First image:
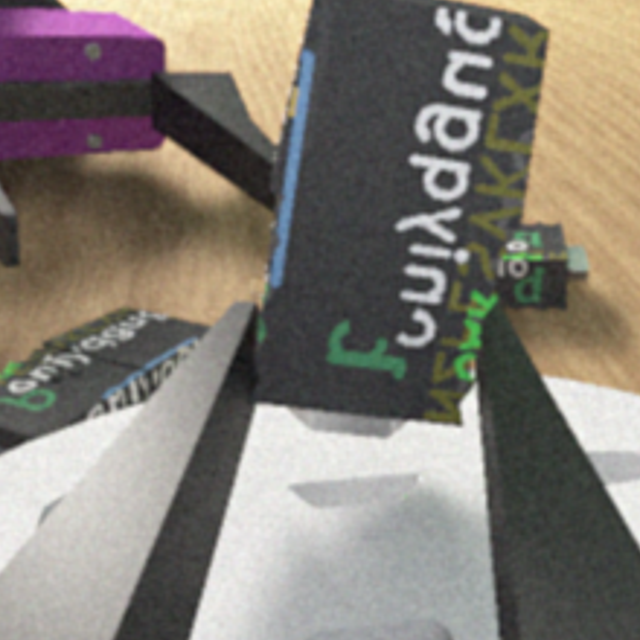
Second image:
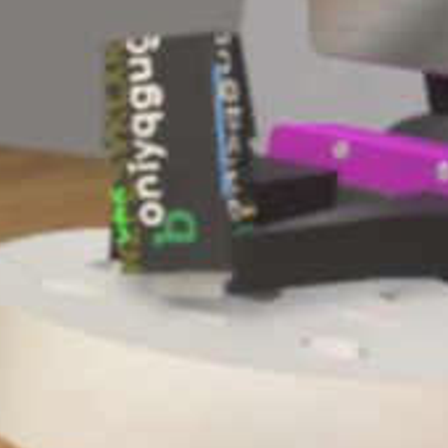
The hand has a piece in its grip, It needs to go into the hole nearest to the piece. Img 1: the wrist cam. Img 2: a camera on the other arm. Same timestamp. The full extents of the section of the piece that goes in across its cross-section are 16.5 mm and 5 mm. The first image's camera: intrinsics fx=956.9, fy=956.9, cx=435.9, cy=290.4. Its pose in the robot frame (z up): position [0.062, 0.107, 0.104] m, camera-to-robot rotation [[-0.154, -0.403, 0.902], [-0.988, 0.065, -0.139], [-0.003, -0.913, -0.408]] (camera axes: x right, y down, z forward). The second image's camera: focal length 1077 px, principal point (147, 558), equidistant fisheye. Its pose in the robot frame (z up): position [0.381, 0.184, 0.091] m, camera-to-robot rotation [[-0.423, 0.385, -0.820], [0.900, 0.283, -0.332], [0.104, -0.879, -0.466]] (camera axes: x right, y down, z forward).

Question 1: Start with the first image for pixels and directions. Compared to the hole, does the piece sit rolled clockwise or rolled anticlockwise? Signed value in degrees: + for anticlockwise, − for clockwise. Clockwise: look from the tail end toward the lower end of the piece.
-2
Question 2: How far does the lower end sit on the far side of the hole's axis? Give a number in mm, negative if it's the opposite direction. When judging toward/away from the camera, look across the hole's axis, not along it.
6.4
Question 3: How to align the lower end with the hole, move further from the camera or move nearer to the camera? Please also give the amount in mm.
6.4 mm nearer
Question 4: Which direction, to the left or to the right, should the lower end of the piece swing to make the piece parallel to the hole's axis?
right
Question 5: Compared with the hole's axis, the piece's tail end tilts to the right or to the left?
right
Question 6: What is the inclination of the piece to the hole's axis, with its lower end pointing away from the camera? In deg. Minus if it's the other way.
-1
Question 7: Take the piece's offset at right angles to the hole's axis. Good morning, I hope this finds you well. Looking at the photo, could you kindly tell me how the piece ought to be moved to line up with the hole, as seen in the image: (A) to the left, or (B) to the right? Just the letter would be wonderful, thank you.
B
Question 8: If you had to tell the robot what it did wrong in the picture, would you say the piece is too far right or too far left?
I'd say it's too far left.
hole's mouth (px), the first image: (356, 490)
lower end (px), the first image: (348, 425)
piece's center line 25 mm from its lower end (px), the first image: (382, 250)
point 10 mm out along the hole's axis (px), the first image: (353, 424)
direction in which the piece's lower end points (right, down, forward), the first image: [-0.20, 0.91, 0.37]
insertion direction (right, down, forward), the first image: [0.00, 0.91, 0.41]
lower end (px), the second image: (192, 295)
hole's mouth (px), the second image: (198, 315)
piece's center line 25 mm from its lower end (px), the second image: (183, 179)
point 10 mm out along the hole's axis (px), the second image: (204, 271)
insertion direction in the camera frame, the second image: [-0.10, 0.88, 0.47]
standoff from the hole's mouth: 5.8 mm
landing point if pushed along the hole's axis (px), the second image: (188, 321)
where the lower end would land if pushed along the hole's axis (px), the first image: (350, 462)
